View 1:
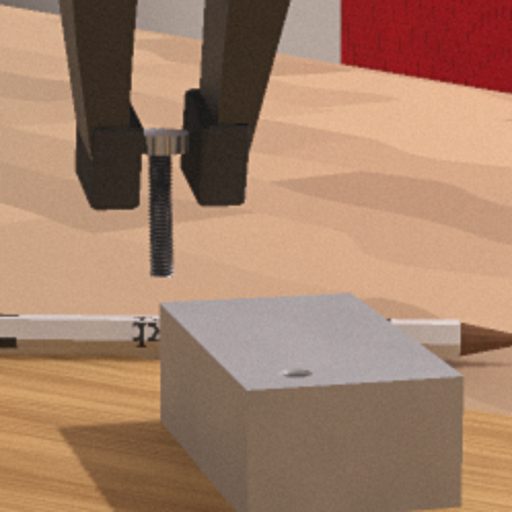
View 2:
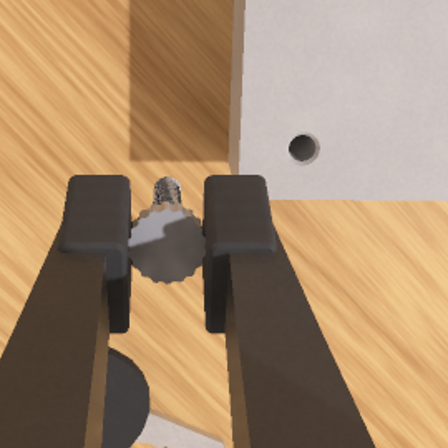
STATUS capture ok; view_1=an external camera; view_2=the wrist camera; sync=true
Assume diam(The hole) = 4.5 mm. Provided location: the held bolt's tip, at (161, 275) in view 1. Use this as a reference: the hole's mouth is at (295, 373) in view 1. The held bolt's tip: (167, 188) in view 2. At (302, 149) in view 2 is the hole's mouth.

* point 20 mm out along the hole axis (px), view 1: (295, 257)
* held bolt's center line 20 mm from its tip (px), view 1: (159, 153)
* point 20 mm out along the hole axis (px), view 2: (324, 184)
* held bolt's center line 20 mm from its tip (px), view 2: (167, 237)
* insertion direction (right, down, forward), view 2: [0.00, -0.32, 0.95]
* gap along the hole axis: 18.2 mm
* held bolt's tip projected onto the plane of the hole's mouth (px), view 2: (167, 156)
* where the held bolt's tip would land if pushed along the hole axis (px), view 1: (163, 383)

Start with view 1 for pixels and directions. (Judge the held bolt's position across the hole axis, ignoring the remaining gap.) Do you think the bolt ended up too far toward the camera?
Yes

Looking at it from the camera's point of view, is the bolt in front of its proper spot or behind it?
front
